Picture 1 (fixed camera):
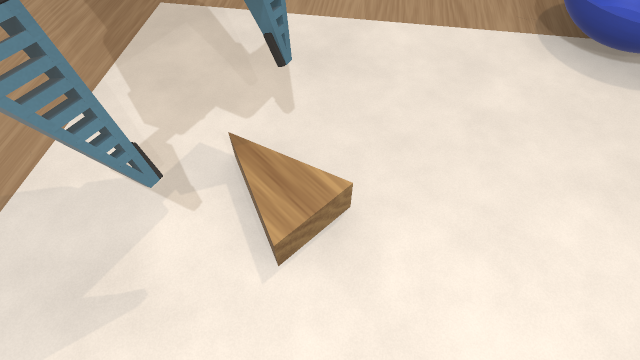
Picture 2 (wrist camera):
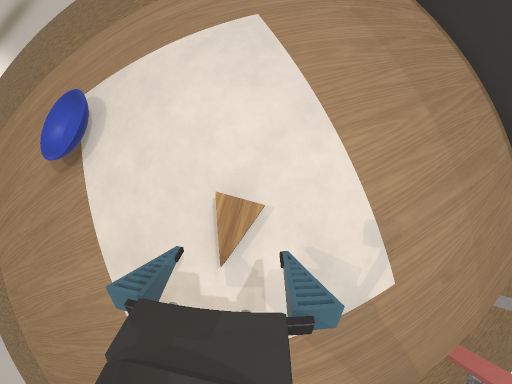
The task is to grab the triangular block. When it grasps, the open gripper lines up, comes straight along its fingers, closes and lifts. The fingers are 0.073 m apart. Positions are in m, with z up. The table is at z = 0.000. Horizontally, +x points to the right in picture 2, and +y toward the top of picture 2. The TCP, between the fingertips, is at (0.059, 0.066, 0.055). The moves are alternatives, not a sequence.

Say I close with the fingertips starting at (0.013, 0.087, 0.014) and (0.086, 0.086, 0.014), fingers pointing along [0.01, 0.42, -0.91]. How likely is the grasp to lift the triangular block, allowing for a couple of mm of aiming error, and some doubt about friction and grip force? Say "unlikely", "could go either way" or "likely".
likely

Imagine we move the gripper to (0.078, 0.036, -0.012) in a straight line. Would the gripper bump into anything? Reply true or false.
true

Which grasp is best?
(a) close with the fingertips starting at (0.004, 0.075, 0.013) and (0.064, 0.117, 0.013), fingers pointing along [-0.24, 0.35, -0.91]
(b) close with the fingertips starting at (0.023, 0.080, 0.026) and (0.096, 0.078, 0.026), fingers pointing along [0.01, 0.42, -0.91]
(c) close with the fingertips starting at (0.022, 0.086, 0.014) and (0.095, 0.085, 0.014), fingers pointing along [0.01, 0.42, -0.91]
(c)

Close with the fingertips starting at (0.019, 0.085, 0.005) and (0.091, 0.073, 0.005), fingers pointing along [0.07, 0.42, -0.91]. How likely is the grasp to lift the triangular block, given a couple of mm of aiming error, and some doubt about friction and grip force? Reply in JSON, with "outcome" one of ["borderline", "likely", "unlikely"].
{"outcome": "likely"}

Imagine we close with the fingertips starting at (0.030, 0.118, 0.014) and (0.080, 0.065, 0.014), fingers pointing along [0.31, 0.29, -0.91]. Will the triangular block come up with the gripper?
Yes

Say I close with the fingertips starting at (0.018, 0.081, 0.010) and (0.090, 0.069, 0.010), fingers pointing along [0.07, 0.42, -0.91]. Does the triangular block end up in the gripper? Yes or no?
Yes
